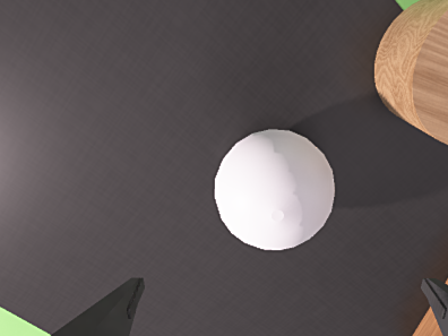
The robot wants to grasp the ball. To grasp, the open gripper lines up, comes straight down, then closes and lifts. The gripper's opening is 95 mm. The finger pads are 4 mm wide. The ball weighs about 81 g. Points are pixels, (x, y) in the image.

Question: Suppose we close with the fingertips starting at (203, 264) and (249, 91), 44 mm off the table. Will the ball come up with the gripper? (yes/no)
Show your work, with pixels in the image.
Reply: Way in: clear.
The fingers overlap it by 8 mm from their tips.
They only catch its edge, so the first finger pushes it aside.
Answer: no
